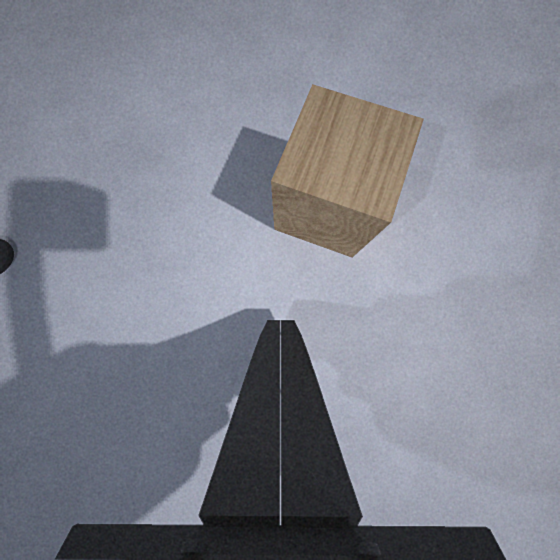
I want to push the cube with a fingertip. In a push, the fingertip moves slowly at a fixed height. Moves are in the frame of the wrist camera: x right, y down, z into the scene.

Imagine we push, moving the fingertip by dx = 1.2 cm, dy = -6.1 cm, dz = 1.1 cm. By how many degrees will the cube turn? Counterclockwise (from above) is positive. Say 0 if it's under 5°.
-10
